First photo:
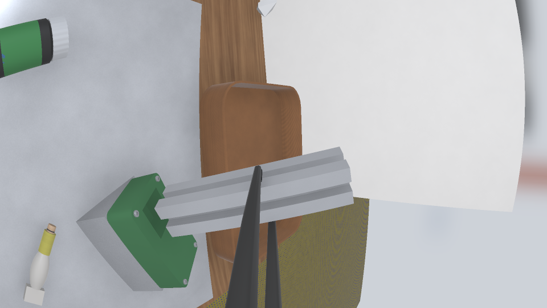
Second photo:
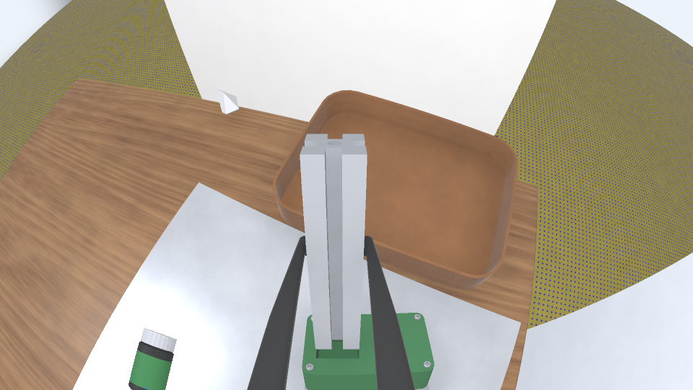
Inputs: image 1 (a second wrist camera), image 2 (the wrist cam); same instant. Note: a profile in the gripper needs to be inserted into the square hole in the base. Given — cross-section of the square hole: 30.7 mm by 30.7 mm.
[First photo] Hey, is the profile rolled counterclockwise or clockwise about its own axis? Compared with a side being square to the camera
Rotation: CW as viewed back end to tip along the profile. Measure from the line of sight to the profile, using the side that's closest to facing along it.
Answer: Counterclockwise
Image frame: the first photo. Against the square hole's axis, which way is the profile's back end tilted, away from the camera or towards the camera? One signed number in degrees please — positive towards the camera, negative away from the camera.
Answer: 0.0
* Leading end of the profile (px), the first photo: (169, 210)
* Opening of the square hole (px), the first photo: (158, 212)
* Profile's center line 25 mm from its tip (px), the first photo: (196, 206)
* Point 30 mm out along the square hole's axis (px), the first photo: (189, 207)
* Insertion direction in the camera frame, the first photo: [-0.97, 0.22, 0.12]
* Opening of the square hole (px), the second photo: (337, 341)
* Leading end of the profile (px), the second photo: (337, 332)
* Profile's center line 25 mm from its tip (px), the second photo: (337, 309)
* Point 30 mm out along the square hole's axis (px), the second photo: (337, 315)
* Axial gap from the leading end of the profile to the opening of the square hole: 11 mm
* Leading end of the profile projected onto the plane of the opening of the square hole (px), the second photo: (337, 341)
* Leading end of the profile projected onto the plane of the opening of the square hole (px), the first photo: (158, 212)
